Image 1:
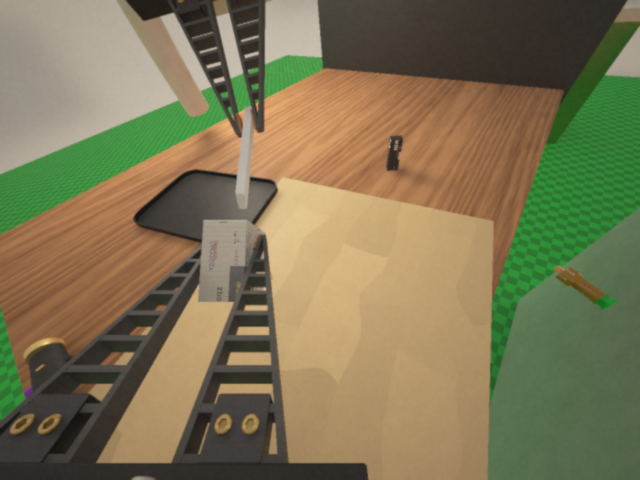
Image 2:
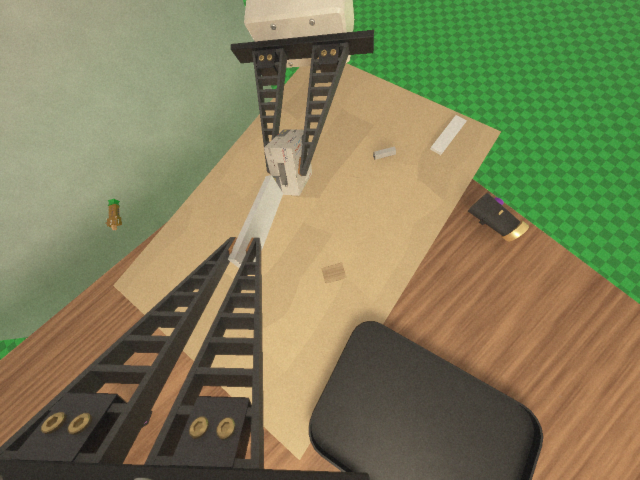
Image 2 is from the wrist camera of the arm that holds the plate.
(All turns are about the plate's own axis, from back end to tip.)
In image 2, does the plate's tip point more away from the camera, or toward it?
away
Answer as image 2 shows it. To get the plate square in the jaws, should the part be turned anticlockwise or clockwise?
clockwise
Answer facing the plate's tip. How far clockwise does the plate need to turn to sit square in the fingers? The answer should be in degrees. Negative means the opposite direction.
-19.0
